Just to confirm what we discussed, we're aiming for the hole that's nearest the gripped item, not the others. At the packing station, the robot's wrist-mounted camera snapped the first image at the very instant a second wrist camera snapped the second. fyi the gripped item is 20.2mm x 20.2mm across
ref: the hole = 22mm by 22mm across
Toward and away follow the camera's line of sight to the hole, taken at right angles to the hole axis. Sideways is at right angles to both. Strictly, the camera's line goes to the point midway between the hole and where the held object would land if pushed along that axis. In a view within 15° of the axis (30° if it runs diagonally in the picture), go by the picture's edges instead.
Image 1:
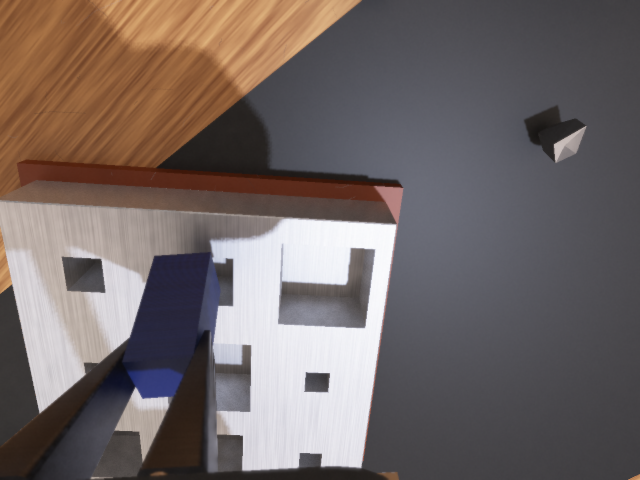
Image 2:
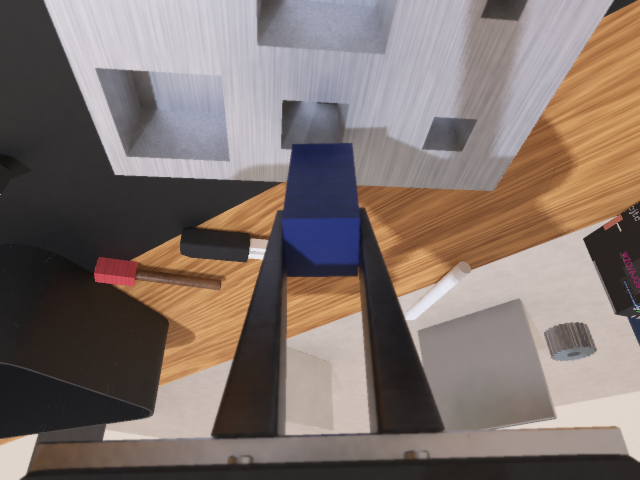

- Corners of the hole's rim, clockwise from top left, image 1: (177, 255), (233, 258), (233, 306), (179, 303)
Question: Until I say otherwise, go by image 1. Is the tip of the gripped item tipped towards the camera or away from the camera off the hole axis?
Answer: Towards
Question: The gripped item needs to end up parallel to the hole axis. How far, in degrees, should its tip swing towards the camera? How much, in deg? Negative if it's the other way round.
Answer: -15
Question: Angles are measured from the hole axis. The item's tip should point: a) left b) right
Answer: b
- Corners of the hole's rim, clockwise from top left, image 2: (282, 99), (349, 103), (340, 152), (280, 149)
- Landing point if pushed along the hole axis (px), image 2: (321, 147)
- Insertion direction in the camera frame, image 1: [-0.02, -0.38, 0.92]
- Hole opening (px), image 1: (206, 281)
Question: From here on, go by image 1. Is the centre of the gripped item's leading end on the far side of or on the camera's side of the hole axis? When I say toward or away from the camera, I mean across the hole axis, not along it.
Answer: Camera's side
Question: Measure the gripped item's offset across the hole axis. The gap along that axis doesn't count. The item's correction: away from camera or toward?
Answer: Away from the camera.
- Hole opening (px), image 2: (313, 127)
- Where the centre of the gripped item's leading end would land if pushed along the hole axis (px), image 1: (195, 260)
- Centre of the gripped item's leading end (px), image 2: (322, 170)
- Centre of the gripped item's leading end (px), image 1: (188, 273)
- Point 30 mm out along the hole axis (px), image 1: (187, 322)
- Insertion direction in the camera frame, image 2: [-0.03, -0.83, 0.56]
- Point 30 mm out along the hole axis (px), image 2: (315, 194)
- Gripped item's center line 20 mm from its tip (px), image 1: (180, 315)
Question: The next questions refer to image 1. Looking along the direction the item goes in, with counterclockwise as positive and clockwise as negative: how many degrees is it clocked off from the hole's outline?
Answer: 7°
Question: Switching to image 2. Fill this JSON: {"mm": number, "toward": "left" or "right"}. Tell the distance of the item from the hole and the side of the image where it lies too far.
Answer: {"mm": 2.8, "toward": "right"}
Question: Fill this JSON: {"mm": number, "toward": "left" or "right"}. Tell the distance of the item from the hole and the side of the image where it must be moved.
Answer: {"mm": 2.8, "toward": "left"}
